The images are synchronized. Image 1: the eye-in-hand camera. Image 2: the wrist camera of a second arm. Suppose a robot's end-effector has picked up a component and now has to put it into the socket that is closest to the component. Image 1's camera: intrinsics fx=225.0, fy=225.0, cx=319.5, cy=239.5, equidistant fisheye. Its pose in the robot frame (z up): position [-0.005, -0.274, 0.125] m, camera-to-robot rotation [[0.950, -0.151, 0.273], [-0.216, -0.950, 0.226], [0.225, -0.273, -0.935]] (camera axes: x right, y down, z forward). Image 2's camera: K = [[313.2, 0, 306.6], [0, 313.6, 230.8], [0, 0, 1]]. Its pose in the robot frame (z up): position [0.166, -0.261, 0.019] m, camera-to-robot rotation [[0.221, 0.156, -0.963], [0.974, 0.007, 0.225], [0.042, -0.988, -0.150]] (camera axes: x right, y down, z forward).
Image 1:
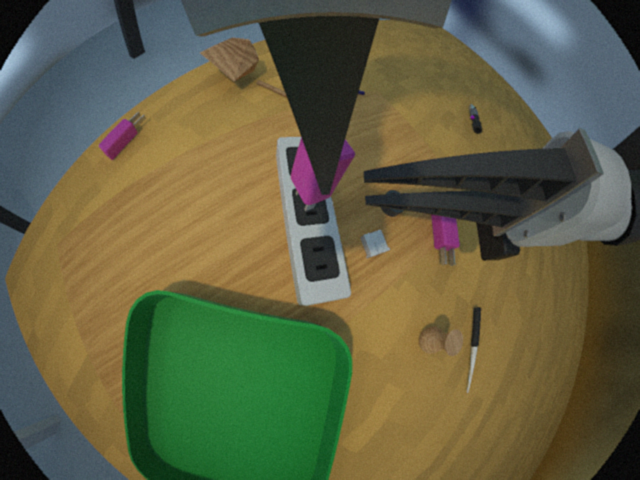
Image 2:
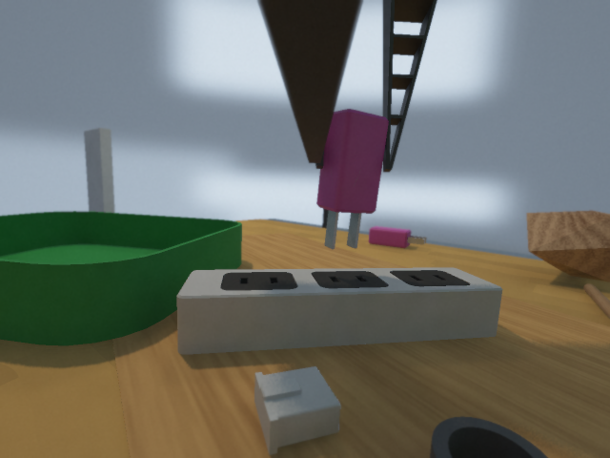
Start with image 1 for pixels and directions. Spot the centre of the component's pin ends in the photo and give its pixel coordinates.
(304,201)
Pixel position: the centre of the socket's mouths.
(310,205)
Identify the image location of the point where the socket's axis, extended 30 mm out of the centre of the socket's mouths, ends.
(319,185)
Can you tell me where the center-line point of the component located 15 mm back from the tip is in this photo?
(309,189)
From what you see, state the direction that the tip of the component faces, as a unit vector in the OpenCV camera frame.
[-0.25, 0.33, 0.91]
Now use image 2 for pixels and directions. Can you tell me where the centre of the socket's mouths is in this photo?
(348,278)
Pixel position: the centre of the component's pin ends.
(340,247)
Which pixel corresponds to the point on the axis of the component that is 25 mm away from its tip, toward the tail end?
(347,193)
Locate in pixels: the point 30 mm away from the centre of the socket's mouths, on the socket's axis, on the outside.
(352,212)
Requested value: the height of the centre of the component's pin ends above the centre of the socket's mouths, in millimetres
13 mm
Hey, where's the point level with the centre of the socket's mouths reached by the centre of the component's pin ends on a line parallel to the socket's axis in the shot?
(339,274)
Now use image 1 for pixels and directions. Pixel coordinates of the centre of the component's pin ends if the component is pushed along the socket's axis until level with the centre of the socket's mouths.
(301,208)
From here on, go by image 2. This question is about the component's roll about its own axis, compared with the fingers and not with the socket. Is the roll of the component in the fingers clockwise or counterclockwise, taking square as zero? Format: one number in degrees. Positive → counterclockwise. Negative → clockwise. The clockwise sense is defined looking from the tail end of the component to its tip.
28.1
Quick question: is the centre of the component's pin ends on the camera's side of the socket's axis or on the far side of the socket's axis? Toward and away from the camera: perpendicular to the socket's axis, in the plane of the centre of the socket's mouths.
Far side
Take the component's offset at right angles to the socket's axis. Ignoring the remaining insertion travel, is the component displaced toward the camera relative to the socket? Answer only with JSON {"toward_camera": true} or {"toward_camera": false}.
{"toward_camera": false}
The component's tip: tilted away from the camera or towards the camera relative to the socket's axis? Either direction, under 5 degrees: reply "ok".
ok
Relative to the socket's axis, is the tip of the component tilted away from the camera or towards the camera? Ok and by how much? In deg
Away, 1.3 degrees
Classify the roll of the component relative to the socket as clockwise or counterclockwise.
Counterclockwise
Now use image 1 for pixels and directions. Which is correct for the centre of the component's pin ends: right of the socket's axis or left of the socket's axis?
Left
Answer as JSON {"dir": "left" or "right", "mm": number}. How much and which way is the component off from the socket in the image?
{"dir": "left", "mm": 5}
